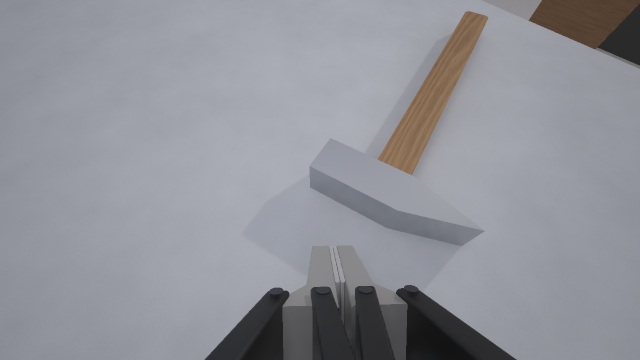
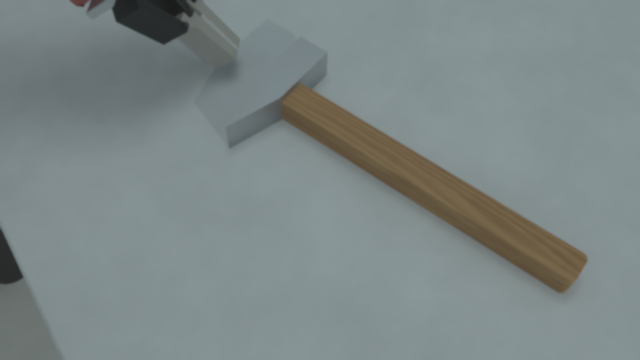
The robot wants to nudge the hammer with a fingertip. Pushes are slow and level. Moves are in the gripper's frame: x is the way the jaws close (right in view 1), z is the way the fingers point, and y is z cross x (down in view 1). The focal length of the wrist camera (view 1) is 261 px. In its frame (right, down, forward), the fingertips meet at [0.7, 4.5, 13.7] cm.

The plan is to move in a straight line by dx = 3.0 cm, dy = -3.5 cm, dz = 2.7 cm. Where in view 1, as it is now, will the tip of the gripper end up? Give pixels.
[377, 190]

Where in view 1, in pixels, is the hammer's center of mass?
[386, 172]

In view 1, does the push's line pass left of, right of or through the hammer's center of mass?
Through it

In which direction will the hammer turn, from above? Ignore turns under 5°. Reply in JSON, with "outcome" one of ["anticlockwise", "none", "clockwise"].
{"outcome": "none"}
